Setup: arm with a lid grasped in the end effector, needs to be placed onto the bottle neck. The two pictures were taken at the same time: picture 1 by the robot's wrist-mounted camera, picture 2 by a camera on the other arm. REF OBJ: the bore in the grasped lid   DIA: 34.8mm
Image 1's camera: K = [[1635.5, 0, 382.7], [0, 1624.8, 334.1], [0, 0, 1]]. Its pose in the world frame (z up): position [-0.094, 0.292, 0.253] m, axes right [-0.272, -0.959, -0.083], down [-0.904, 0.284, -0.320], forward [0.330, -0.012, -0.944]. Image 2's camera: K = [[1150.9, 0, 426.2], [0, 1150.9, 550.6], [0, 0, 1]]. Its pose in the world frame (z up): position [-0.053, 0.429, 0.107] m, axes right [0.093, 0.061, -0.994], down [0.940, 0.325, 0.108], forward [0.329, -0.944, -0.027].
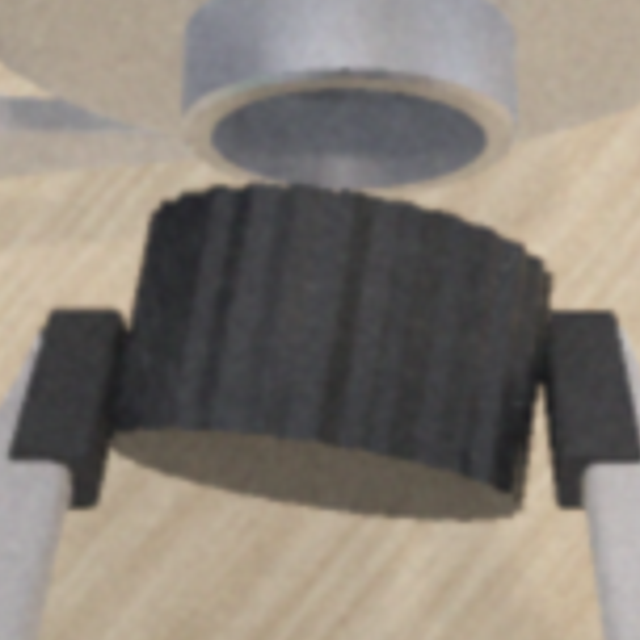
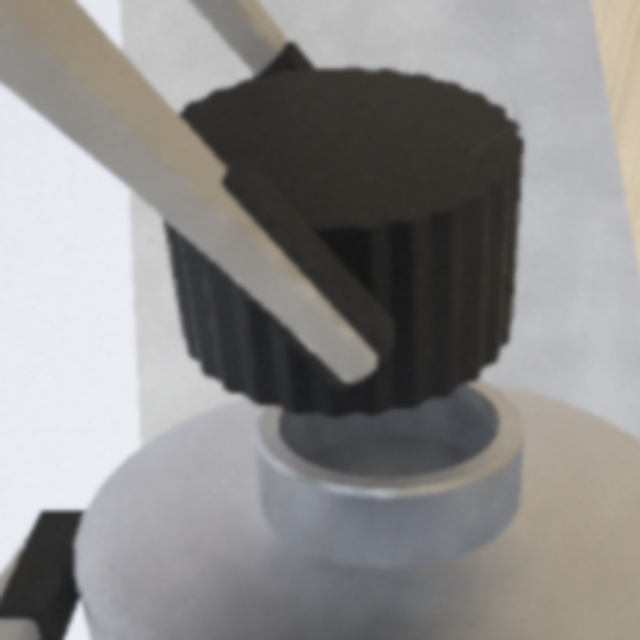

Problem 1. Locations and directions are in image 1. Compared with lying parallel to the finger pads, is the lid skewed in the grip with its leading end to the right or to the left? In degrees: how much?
Right, 8.6°
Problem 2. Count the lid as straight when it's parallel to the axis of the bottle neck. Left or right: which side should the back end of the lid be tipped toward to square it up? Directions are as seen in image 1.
Right
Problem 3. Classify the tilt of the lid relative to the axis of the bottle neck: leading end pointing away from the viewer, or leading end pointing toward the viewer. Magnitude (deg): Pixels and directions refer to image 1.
Toward, 0.3°
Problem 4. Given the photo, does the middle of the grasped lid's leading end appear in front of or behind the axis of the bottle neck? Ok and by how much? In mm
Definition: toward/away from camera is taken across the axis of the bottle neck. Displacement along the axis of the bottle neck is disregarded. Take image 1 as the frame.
In front, 4.6 mm
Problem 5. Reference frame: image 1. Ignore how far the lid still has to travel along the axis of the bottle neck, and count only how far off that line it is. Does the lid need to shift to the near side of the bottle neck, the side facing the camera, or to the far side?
far
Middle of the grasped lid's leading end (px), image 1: (351, 256)
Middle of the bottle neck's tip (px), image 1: (349, 142)
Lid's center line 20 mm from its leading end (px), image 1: (317, 461)
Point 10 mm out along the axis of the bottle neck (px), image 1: (348, 237)
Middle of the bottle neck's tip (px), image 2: (389, 419)
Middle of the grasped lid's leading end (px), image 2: (348, 317)
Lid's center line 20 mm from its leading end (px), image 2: (340, 154)
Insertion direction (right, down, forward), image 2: [0.00, 0.82, 0.58]
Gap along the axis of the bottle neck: 13.4 mm
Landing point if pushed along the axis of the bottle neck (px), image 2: (352, 418)
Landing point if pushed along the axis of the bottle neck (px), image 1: (352, 125)
